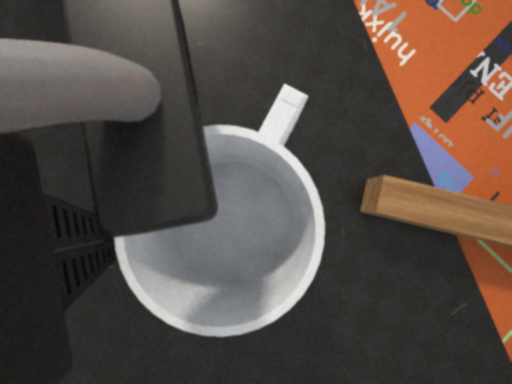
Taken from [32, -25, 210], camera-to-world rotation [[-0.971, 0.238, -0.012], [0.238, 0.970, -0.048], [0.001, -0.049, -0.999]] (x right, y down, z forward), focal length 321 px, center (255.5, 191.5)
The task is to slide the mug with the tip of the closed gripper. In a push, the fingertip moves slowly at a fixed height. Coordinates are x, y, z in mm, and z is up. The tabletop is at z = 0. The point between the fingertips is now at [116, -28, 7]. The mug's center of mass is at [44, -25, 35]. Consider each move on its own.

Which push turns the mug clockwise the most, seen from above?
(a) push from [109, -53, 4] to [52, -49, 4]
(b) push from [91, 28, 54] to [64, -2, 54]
(a)

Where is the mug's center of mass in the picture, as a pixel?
[234, 213]

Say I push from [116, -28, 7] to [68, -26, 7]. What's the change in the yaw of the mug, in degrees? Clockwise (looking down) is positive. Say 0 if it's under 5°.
0

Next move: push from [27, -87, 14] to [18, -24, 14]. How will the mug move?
It slides, and turns clockwise by about 40° (seen from above).

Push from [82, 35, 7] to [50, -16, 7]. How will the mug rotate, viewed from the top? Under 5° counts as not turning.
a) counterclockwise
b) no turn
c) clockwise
b

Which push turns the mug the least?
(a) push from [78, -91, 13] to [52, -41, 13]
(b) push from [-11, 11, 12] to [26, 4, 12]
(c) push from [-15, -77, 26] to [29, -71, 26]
(a)
